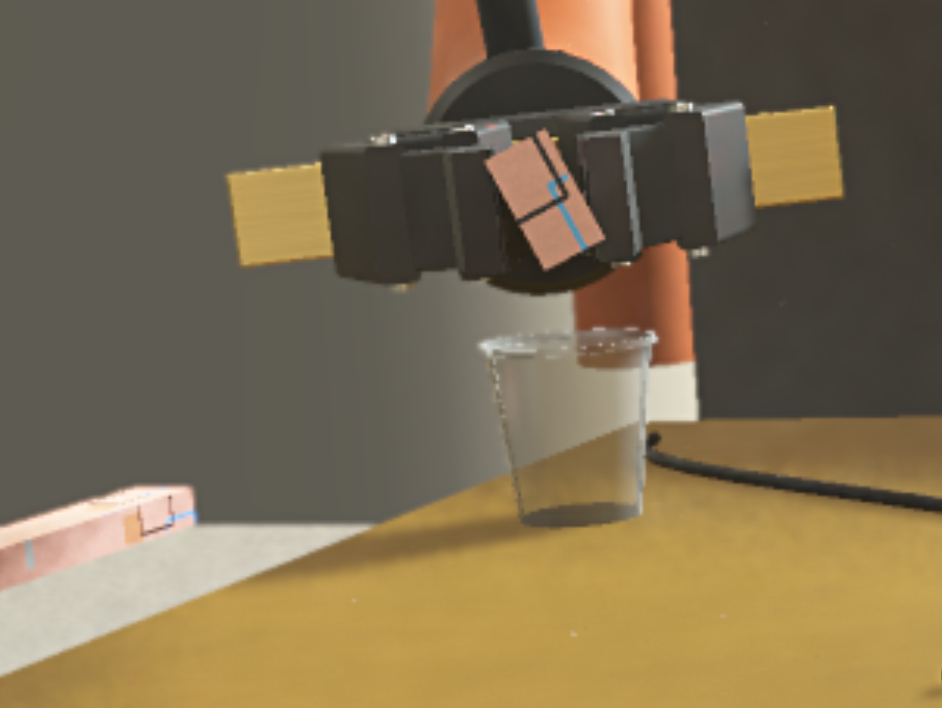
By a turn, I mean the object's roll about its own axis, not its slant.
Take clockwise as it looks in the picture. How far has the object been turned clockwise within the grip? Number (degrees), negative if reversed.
-22

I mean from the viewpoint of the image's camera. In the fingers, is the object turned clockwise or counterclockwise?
counterclockwise

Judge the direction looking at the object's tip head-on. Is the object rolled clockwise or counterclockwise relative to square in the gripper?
counterclockwise
